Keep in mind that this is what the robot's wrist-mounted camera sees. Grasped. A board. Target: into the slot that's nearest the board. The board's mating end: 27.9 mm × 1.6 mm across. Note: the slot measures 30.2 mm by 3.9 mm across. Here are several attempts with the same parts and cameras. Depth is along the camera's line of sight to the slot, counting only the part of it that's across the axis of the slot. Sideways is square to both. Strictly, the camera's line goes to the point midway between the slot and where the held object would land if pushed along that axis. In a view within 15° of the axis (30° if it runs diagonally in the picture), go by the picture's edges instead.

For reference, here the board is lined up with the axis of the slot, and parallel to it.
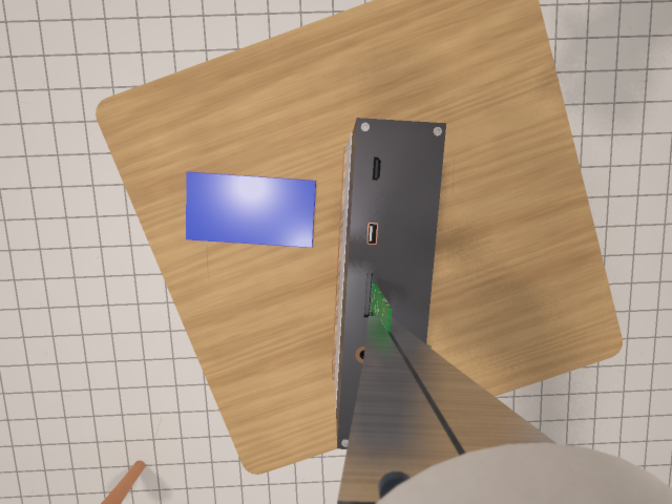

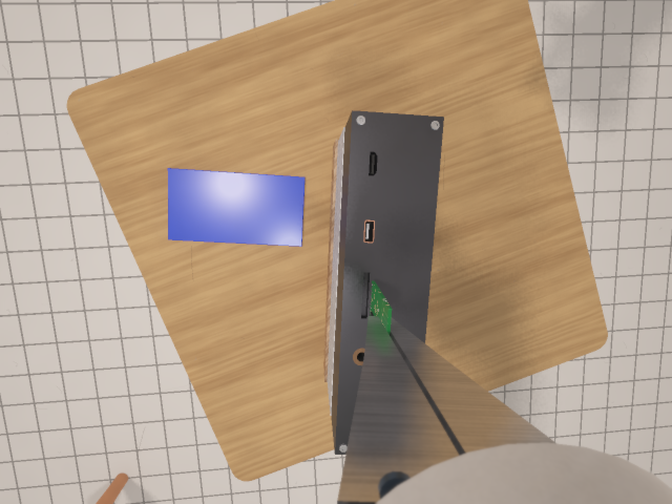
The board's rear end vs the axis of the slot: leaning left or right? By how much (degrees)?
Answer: 2° left
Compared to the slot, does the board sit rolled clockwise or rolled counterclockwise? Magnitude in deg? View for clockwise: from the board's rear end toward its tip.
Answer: 0°
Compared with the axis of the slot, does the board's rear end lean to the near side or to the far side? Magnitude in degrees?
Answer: 2° to the near side
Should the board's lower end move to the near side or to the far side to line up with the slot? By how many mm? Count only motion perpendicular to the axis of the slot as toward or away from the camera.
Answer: 2.6 mm to the near side
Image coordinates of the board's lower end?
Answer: (371, 303)
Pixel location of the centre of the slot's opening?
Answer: (365, 295)
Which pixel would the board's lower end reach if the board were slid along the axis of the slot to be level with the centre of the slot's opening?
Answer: (368, 298)

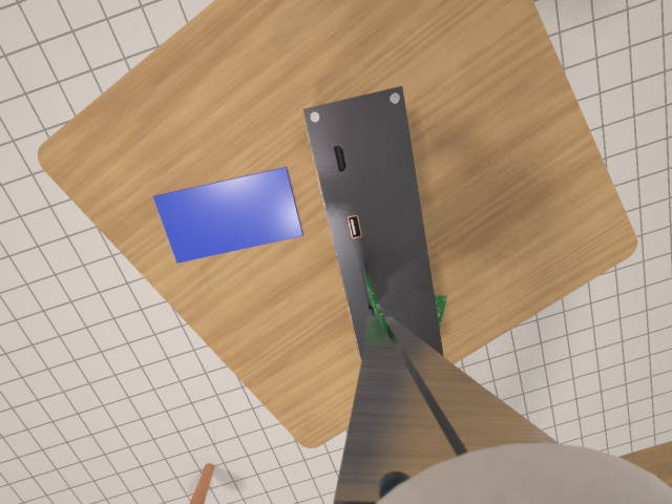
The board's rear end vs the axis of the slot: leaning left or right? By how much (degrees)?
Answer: 0°
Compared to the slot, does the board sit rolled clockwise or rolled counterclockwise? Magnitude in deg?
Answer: 0°
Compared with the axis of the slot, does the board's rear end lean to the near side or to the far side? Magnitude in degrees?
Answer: 0°
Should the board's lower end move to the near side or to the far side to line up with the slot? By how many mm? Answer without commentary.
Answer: 0.2 mm to the far side
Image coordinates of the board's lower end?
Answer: (370, 296)
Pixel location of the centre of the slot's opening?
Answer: (367, 288)
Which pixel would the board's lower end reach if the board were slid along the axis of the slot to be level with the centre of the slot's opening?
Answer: (367, 287)

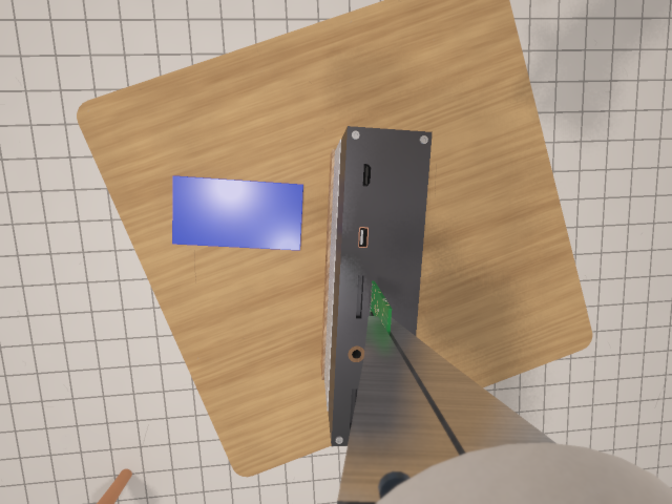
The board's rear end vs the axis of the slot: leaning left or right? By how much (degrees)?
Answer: 4° left
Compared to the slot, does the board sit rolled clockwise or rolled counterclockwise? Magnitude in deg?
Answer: 0°
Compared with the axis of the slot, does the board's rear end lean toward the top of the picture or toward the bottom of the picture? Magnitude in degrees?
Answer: 0°
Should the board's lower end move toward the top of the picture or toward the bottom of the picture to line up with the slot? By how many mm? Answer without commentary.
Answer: 3.1 mm down
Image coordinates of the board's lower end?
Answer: (371, 303)
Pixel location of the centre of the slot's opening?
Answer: (359, 297)
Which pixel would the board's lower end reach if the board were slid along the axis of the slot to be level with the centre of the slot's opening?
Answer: (364, 292)

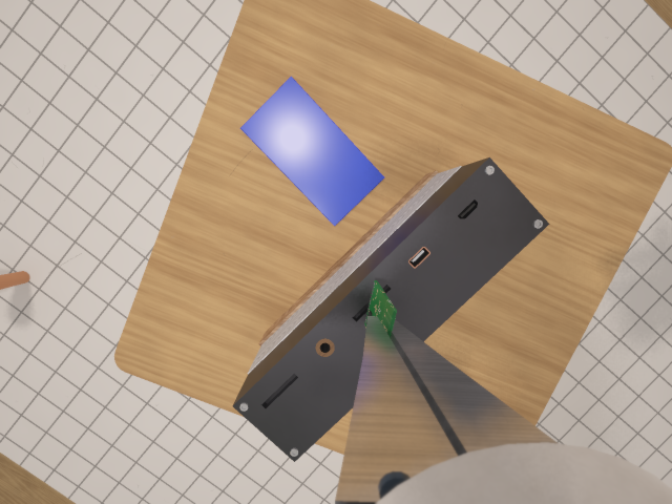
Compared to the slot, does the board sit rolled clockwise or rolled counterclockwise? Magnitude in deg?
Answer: 34° counterclockwise
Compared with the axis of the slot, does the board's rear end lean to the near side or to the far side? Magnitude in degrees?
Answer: 1° to the far side
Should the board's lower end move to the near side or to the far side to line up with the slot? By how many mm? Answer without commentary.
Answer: 2.6 mm to the far side
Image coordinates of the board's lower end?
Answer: (370, 302)
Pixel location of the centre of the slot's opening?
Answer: (371, 303)
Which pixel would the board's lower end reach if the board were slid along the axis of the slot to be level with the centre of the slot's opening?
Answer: (369, 299)

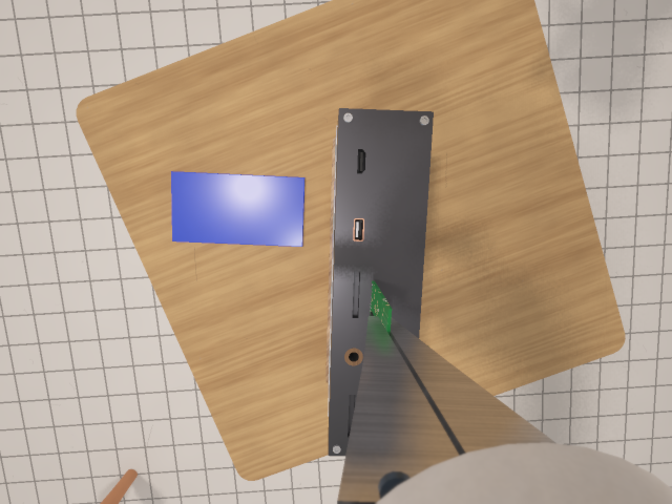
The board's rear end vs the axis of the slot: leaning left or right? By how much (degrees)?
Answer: 0°
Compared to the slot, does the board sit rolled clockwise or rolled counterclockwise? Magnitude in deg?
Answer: 1° clockwise
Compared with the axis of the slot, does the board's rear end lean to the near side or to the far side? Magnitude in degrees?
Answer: 0°
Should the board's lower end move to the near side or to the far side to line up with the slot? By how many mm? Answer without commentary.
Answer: 5.9 mm to the near side
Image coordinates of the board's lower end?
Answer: (371, 303)
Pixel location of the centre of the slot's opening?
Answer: (356, 294)
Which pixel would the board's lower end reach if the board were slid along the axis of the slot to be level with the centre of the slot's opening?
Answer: (369, 299)

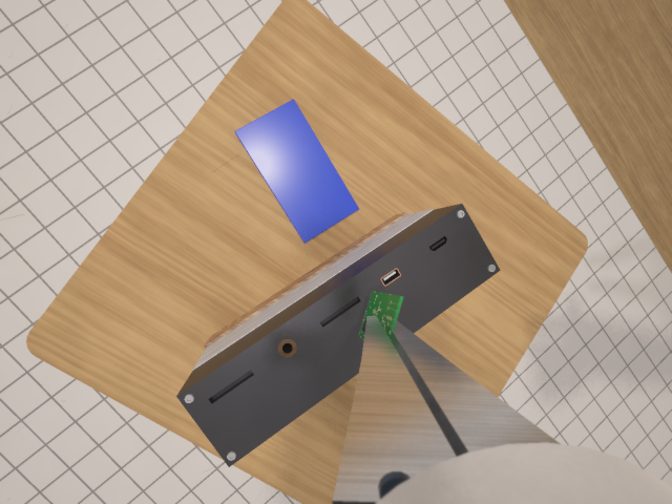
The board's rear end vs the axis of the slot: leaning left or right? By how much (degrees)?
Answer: 4° left
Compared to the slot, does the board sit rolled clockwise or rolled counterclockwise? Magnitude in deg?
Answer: 39° counterclockwise
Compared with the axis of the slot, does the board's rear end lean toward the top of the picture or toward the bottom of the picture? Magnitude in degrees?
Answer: 6° up
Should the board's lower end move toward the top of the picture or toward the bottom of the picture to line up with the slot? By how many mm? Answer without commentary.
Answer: 2.2 mm down
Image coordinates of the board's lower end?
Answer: (366, 313)
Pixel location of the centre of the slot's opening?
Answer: (340, 311)
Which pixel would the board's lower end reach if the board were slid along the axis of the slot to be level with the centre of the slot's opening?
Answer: (358, 307)

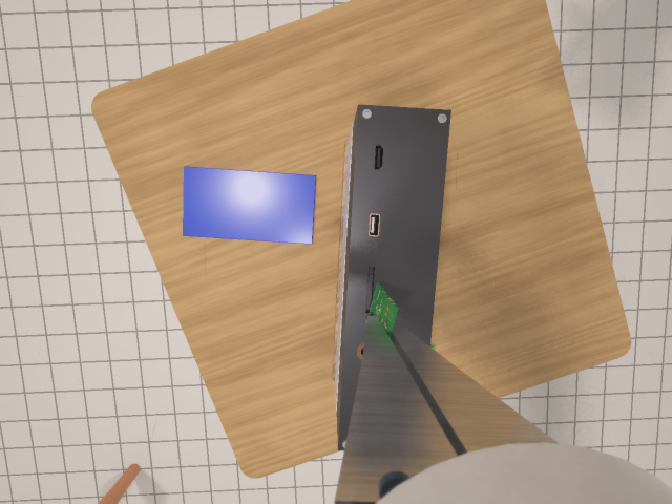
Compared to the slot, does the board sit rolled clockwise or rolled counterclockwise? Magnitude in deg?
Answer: 11° clockwise
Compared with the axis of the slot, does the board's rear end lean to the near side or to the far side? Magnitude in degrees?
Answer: 1° to the near side
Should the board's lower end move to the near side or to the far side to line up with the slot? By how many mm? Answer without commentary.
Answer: 6.3 mm to the near side
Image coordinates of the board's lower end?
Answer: (372, 304)
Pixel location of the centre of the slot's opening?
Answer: (370, 289)
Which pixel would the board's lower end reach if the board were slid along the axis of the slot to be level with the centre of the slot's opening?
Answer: (370, 300)
